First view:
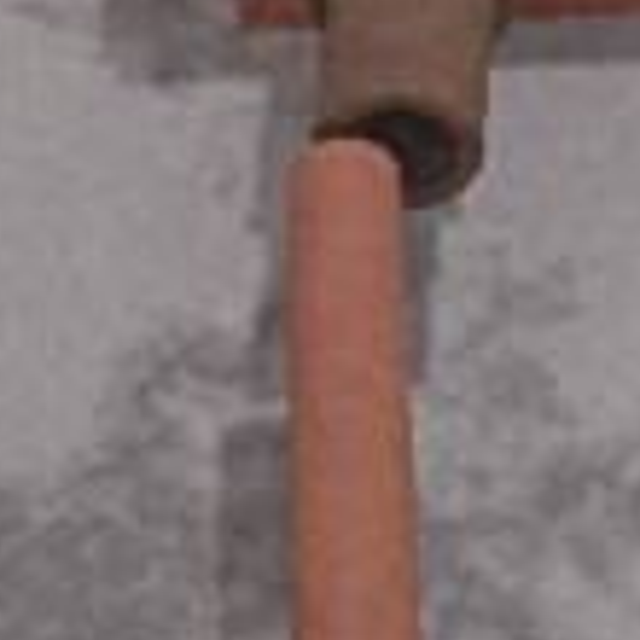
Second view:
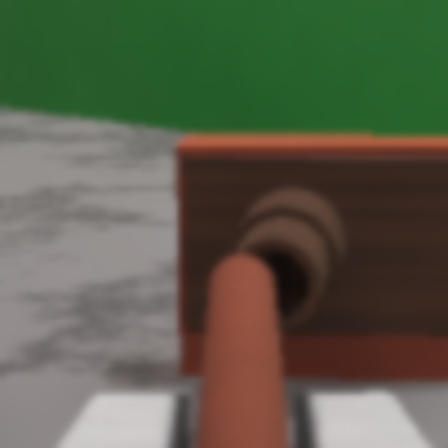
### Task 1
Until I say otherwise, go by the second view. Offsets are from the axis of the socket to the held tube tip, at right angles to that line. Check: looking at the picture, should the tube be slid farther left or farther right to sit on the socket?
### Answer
Farther right
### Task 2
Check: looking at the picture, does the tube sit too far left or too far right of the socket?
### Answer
Too far left
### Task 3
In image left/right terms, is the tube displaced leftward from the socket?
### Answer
Yes
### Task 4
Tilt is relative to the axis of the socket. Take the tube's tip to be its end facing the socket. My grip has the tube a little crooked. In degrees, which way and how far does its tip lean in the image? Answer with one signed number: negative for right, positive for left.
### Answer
6°
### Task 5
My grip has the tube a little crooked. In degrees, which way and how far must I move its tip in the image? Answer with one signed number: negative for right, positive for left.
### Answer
-6°
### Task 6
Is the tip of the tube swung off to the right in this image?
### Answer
No.
